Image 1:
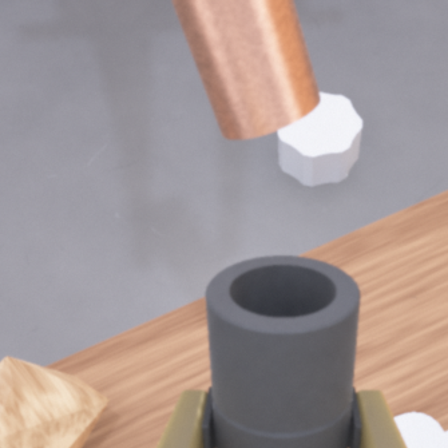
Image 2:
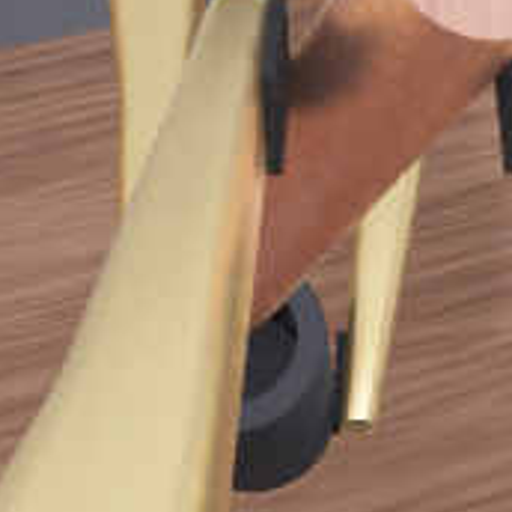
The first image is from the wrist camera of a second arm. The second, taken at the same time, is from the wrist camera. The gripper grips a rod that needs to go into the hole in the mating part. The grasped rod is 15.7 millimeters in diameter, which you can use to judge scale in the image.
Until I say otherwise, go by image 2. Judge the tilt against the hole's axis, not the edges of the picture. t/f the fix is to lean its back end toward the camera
false

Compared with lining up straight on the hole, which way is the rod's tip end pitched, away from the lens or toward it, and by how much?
Away from the lens, 7°

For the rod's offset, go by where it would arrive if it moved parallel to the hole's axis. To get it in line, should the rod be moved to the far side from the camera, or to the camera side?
To the far side from the camera, 0.8 mm.

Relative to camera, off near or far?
Near

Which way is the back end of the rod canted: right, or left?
It's canted right.

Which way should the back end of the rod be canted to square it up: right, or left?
It should be canted left.

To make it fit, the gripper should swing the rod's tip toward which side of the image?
Right

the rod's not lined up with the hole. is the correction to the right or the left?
to the left

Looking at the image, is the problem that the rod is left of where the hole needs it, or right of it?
It's right of it.

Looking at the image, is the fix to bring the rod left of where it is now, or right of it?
The fix is to bring it left.
